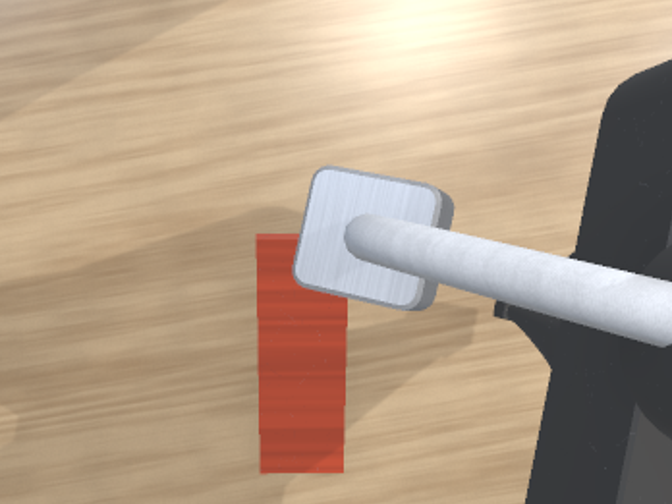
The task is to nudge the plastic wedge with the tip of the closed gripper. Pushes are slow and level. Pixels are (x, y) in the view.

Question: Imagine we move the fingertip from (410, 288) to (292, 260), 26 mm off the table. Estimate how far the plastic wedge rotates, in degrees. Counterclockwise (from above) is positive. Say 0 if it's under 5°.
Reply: 32
